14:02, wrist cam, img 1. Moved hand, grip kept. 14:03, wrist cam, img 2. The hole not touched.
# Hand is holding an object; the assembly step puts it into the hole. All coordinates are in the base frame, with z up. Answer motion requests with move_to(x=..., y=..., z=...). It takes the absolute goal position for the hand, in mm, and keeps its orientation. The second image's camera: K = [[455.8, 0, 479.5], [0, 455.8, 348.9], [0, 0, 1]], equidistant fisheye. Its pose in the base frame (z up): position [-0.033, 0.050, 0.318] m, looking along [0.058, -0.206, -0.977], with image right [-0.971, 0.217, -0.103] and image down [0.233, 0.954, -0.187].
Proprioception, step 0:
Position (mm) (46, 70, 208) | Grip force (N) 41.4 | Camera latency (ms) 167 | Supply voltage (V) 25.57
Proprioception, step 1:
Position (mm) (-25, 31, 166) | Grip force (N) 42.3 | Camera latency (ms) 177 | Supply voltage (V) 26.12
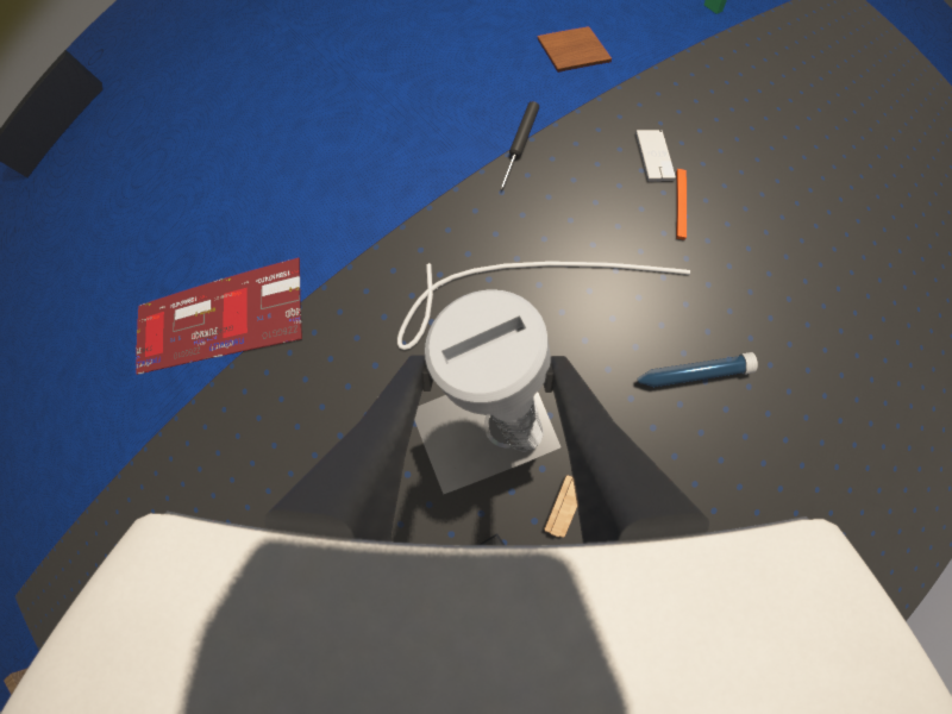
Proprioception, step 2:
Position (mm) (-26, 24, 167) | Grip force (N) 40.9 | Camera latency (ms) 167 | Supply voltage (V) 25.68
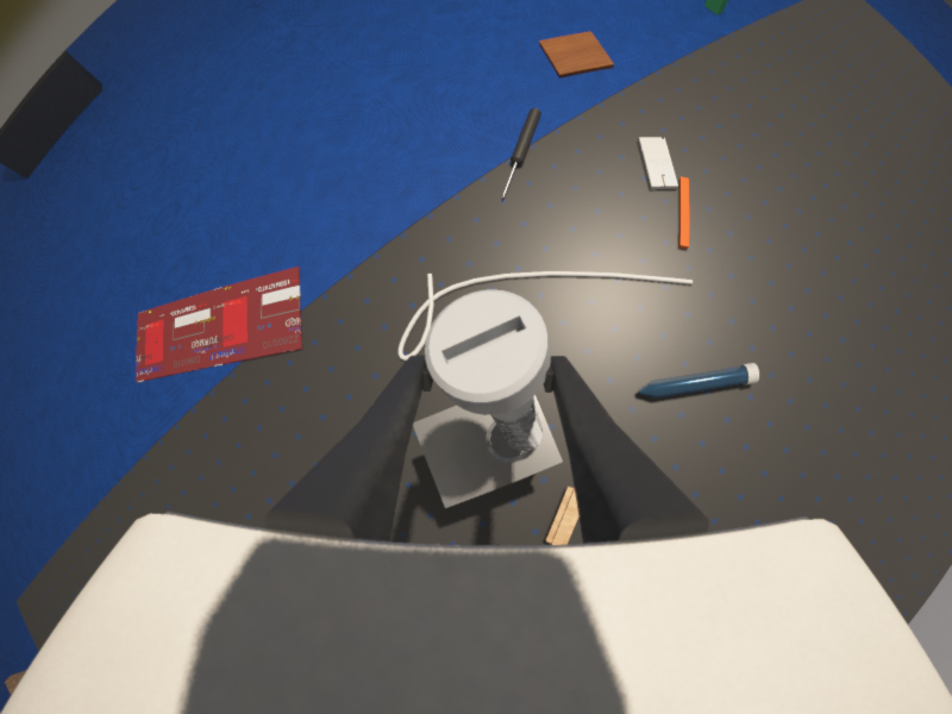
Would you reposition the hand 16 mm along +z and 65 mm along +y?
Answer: move_to(x=-26, y=89, z=183)

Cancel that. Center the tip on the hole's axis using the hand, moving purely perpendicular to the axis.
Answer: move_to(x=-17, y=25, z=167)

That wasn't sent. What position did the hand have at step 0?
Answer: (46, 70, 208)

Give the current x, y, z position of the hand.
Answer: (-26, 24, 167)

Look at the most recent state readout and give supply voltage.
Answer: 25.68 V
